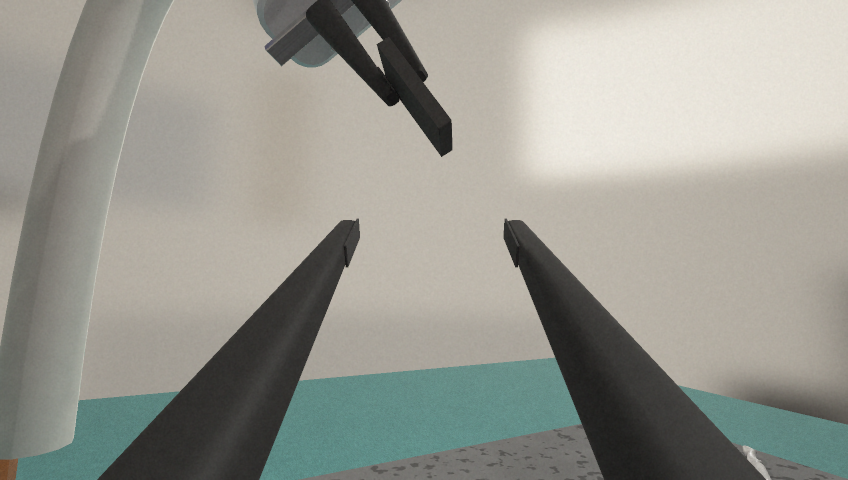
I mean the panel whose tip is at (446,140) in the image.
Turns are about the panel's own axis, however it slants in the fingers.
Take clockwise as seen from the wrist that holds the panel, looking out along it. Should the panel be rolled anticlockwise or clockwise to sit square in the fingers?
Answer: Clockwise
